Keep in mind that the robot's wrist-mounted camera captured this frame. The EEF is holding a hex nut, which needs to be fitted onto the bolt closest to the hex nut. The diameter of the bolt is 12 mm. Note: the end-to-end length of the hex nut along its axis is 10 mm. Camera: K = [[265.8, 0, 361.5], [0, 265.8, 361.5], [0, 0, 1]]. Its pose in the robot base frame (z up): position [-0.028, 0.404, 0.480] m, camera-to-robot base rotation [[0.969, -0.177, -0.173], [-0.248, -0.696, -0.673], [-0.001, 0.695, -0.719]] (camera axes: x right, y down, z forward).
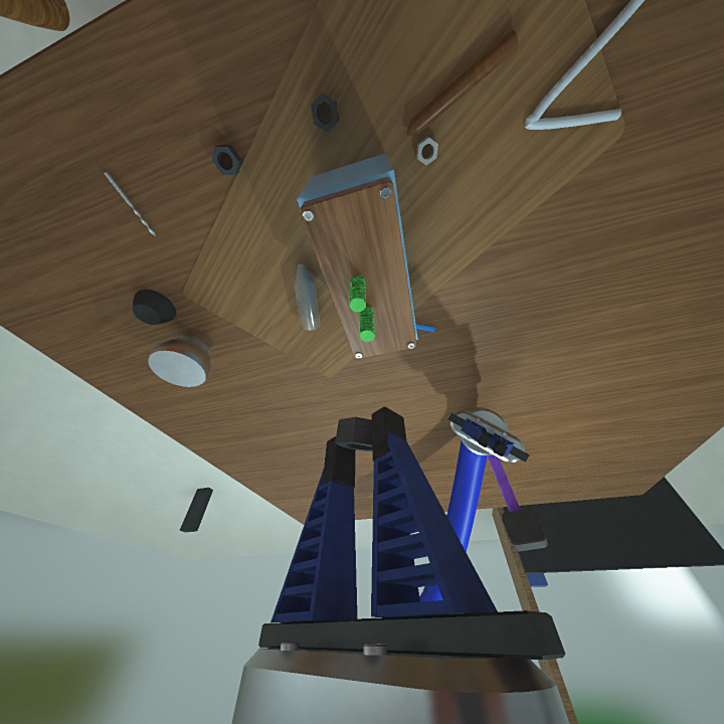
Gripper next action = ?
Swing the hex nut's rear end 6.7° right and 19.6° toward the camera, pivoting on its leading end. Move the hex nut 0.36 cm left and 0.29 cm toward the camera. Then push it straight on.
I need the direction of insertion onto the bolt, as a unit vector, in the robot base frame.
[0.00, 0.00, -1.00]
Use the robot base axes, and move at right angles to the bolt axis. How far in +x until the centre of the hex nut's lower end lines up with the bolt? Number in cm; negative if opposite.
-0.27
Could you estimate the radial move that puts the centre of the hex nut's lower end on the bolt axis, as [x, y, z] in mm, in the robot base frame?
[-2.7, 3.7, 0.0]
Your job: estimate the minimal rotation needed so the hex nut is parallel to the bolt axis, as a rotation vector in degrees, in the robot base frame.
[-17, 12, 0]
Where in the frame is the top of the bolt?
(357, 305)
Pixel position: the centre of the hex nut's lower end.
(363, 423)
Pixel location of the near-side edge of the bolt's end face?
(357, 297)
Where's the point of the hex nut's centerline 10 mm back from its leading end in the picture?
(360, 446)
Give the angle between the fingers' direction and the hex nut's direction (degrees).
20.6°
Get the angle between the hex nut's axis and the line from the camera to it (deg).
76.7°
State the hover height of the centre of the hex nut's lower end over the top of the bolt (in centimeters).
9.32 cm
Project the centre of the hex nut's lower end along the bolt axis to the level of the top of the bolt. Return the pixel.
(362, 308)
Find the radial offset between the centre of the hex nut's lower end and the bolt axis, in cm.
0.46 cm
